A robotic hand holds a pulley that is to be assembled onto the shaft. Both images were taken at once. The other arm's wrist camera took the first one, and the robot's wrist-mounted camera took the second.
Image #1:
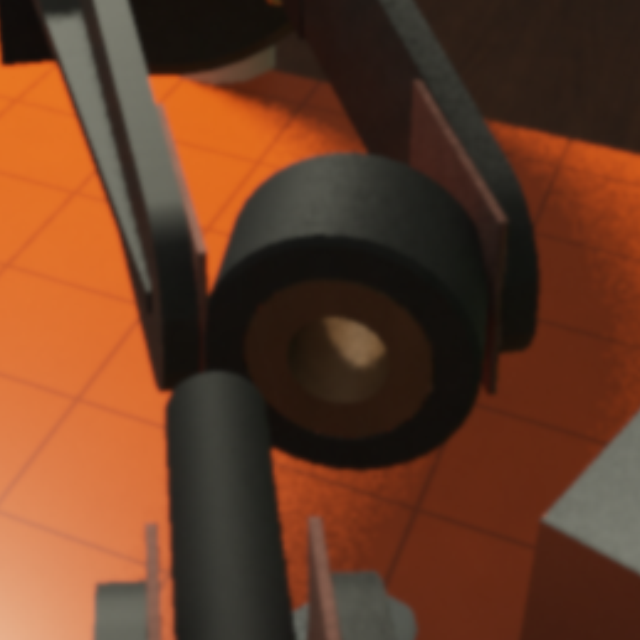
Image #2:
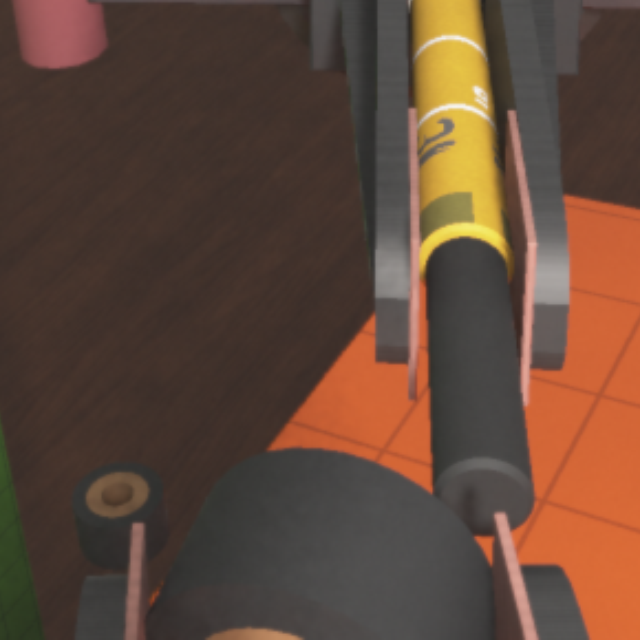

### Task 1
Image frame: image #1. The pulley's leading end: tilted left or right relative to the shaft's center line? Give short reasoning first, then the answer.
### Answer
Leading end at (337, 360)
10 mm back along its center line: (349, 304)
If it were straight, that would be at (325, 302)
The difference has a component of 22.8 px right
At about 9.38 px/mm, that's 22.8 / 9.38 = 2.4 mm
Its back end leans asin(2.4 / 10) = 14° that way, so its leading end points left
Answer: Left

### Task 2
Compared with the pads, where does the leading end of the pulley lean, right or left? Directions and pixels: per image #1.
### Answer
Left

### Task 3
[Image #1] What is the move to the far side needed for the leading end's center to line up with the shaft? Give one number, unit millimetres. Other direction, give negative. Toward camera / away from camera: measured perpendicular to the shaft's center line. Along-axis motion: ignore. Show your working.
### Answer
Image #1: leading end at (337, 360), shaft at (214, 408)
Image #2: leading end at (347, 567), shaft at (483, 503)
Let g be the gap along the axis, d the offset away from image #1's camera, and s the offset to the right in image #1
s ≈ 12.7 mm
In image #1 it looks 3.7 mm out along the axis: 0.63 g - 0.77 d + 0.05 s = 3.7
In image #2 it looks 5.4 mm out along the axis: 0.68 g + 0.72 d - 0.15 s = 5.4
Solving: g = 8.0 mm, d = 2.6 mm
Answer: -2.6

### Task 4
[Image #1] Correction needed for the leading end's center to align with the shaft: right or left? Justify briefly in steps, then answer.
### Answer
Leading end at (337, 360), shaft at (214, 408)
Gap along the axis ≈ 8.0 mm
Pushed straight on, it lands at (348, 413)
Its miss has a component of 131.5 px right
Scale that way ≈ 10.36 px/mm
Offset = 131.5 / 10.36 = 12.7 mm
Answer: Left

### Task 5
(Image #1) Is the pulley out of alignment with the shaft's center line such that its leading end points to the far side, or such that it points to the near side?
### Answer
Near side
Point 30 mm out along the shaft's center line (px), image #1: (199, 235)
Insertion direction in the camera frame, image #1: [0.02, 0.39, -0.92]
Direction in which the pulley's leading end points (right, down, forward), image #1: [-0.23, 0.37, -0.90]
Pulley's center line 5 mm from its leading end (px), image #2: (332, 607)
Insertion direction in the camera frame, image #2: [0.12, -0.39, 0.91]
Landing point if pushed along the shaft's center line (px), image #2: (349, 504)

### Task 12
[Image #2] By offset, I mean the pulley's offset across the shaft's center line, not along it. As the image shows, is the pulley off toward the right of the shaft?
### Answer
No

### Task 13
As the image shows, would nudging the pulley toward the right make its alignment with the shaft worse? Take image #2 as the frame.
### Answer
No
